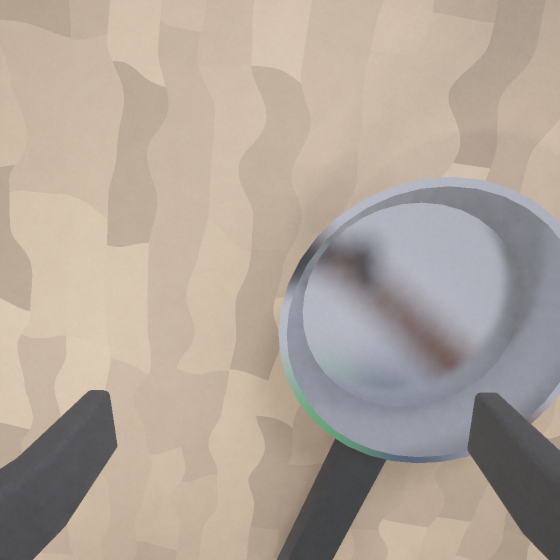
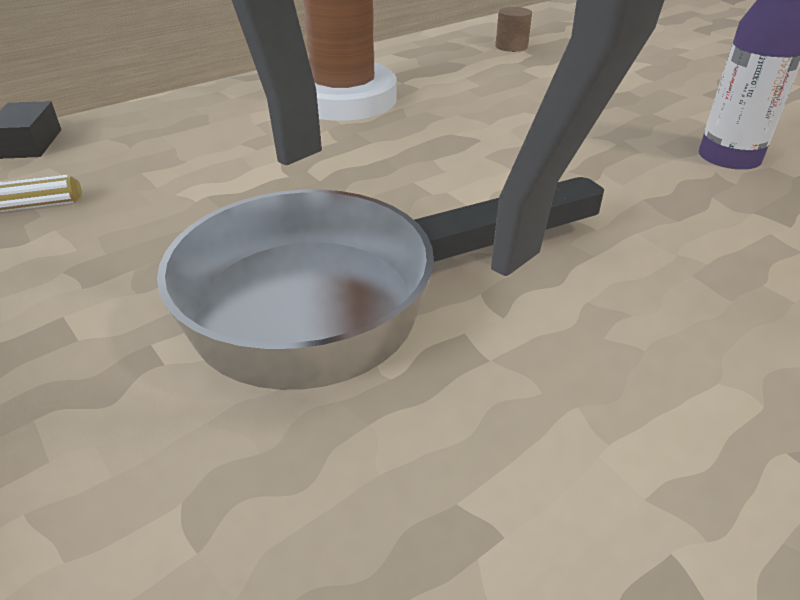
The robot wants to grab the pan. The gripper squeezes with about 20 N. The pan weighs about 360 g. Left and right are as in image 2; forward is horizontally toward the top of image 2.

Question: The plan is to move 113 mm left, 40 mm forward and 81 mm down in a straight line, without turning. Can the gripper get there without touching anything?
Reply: No
